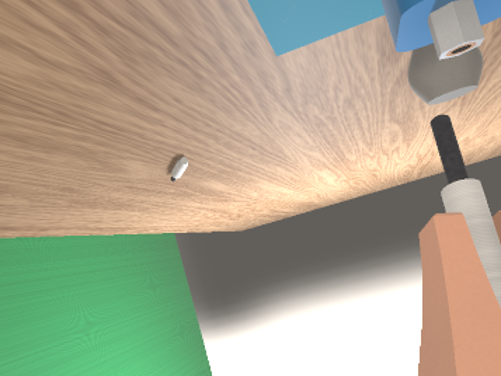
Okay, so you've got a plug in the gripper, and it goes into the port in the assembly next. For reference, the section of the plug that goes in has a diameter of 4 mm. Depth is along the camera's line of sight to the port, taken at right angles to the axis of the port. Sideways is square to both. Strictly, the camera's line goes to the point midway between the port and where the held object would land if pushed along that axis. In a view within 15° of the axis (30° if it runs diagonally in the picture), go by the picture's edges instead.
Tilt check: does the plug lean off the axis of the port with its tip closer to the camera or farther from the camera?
Farther
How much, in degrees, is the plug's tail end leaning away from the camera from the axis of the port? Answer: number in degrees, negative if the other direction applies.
-26
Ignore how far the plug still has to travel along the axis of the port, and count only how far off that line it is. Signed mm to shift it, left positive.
-8 mm
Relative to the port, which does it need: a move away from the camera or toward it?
away
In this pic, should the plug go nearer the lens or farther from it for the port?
Farther
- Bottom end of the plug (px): (439, 118)
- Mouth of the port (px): (461, 49)
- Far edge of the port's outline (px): (461, 51)
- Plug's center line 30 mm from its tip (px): (476, 241)
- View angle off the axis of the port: 77°
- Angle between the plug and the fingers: 0°
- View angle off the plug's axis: 56°
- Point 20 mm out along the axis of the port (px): (485, 131)
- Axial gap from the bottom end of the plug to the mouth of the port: 16 mm
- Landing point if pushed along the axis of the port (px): (419, 50)
